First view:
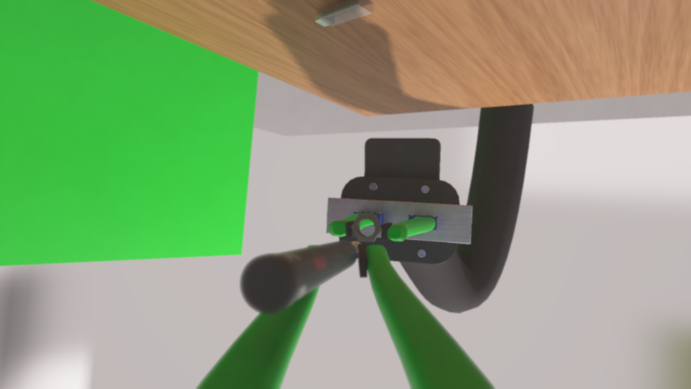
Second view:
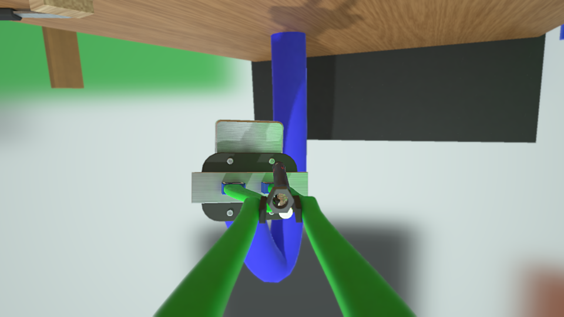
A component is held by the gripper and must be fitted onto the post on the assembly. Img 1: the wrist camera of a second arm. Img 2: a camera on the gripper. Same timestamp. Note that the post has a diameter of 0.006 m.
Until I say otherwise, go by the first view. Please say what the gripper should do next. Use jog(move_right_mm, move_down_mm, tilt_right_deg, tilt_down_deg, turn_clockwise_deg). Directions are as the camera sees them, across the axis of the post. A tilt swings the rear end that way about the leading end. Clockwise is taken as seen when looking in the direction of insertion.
jog(-3.0, 7.4, 0, 3, 0)
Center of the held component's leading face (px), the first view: (366, 228)
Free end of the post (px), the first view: (355, 249)
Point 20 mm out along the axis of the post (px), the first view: (363, 246)
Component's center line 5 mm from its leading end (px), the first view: (367, 227)
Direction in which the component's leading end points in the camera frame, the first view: [-0.17, -0.02, -0.98]
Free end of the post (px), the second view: (285, 212)
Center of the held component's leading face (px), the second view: (279, 197)
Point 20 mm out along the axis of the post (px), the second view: (288, 231)
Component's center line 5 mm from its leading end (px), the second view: (280, 201)
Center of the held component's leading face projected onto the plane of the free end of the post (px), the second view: (279, 195)
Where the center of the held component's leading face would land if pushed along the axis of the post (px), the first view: (364, 228)

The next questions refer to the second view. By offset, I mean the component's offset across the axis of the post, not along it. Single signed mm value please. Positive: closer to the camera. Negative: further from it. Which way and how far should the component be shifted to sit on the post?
-7.9

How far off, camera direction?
7.9 mm too close to the camera.

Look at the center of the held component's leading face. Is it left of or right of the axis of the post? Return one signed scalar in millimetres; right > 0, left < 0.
-1.6

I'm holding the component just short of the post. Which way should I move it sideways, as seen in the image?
Right.
